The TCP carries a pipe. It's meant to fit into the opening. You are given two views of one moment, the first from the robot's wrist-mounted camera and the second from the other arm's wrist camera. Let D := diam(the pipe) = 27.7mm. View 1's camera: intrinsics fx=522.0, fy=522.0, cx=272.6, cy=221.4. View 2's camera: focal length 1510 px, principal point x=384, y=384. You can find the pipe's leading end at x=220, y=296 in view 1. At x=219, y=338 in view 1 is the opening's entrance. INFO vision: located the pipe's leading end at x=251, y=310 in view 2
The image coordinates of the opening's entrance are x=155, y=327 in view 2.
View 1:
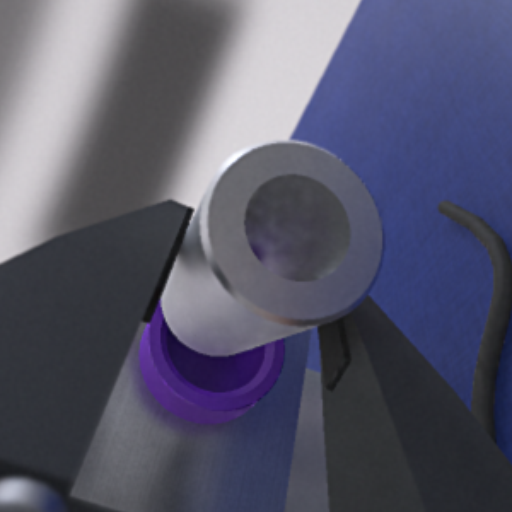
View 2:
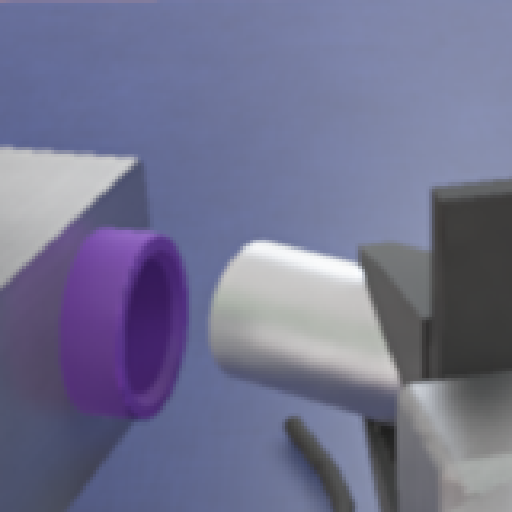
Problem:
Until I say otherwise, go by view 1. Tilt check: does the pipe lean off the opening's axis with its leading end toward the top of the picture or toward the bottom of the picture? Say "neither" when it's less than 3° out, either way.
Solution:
up
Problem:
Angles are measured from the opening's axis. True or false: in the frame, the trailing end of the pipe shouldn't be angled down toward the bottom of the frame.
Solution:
True
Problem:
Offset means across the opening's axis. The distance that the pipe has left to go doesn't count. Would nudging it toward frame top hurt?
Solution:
Yes
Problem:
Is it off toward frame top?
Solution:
Yes
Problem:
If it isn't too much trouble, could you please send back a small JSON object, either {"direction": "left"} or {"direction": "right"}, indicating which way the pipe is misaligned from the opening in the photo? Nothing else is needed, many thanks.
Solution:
{"direction": "left"}
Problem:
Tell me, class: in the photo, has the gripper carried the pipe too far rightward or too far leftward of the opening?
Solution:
It has carried it too far leftward.
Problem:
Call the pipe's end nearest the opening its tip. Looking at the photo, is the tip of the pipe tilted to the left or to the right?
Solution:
To the right.
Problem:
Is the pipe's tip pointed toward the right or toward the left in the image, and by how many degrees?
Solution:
Toward the right, 3.4°
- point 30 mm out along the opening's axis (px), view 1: x=257, y=287
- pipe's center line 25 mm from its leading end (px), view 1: x=245, y=273
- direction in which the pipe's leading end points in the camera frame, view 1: [-0.29, 0.31, 0.91]
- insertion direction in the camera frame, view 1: [-0.36, 0.55, 0.75]
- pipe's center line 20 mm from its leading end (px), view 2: x=336, y=333
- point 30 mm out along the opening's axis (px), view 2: x=296, y=342
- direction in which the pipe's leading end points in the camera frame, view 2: [-0.85, -0.24, 0.46]
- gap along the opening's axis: 21 mm
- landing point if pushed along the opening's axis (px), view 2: x=152, y=300
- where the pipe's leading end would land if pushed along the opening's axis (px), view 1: x=197, y=331
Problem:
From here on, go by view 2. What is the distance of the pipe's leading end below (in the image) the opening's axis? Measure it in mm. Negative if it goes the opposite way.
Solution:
-5
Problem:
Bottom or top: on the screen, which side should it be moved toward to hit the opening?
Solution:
bottom
